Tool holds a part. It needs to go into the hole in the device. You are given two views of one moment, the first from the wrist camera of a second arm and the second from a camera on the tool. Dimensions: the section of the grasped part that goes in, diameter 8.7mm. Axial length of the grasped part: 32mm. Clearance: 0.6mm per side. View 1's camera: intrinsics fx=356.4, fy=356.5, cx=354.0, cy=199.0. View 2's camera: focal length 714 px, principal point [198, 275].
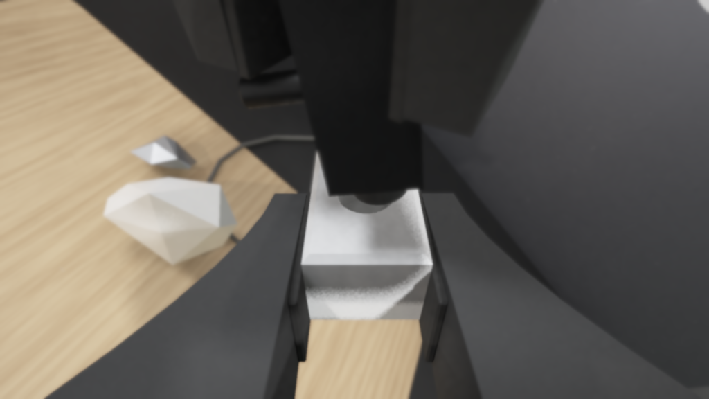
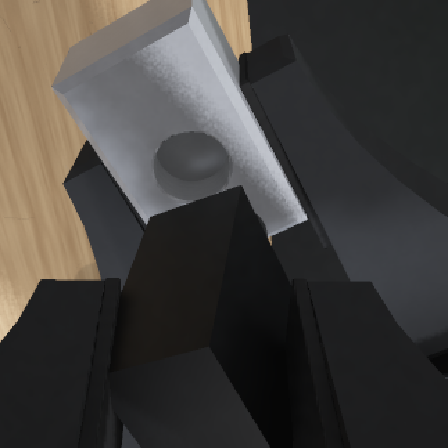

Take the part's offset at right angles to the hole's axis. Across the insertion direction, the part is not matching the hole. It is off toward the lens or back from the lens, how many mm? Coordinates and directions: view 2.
Back from the lens, 5 mm.
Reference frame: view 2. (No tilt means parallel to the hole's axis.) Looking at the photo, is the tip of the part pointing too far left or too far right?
It's pointing too far right.
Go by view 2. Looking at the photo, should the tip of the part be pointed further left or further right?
It should be pointed further left.
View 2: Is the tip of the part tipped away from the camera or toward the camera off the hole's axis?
toward
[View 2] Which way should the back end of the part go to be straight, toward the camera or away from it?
Toward the camera, by 1.9°.
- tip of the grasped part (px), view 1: [380, 186]
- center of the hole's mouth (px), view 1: [365, 193]
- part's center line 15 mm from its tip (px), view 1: [368, 92]
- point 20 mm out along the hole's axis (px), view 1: [368, 87]
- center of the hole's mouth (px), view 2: [191, 168]
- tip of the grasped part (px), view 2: [232, 232]
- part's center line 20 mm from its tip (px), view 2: [211, 339]
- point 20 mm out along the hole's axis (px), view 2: [190, 252]
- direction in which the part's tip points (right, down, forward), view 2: [0.15, -0.60, 0.79]
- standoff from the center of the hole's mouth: 7 mm
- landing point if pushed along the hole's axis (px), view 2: [230, 203]
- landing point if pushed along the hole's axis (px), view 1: [378, 221]
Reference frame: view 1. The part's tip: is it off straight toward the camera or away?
Toward, by 1.5°.
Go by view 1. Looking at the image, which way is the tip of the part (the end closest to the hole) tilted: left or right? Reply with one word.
right
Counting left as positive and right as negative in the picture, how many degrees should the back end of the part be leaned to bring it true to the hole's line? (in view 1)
-8.6°
